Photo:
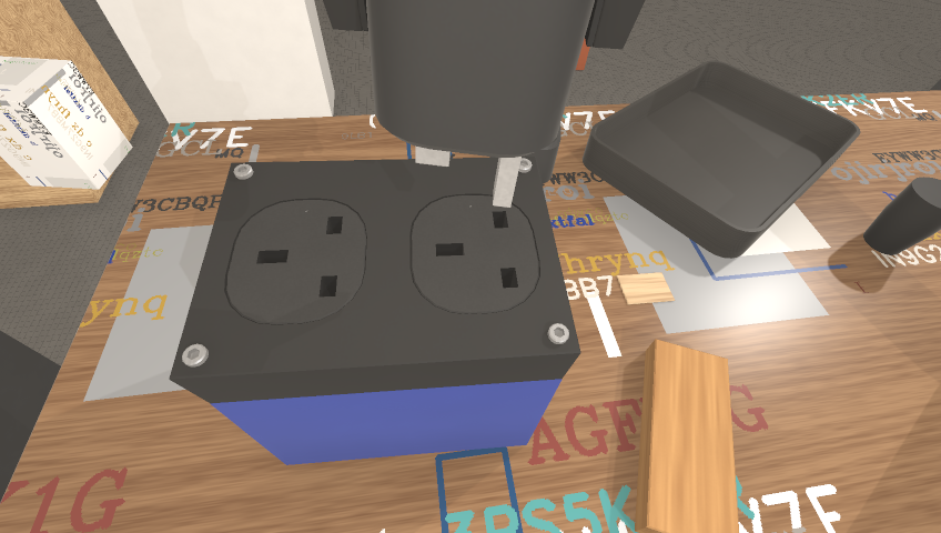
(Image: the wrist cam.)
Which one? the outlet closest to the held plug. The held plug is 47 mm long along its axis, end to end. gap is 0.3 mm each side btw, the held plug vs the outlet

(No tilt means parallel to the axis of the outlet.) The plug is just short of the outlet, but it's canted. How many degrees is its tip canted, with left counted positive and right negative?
+2°
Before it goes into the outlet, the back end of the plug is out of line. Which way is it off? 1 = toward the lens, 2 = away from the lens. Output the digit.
2
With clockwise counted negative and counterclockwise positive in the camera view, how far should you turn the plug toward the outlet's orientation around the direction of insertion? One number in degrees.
+9°
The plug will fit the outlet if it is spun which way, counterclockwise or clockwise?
counterclockwise
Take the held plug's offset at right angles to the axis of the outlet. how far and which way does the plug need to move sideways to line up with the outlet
4.6 mm right
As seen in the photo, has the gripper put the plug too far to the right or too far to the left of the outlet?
It has put it too far to the left.
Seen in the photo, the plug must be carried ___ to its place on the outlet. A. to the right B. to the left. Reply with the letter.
A
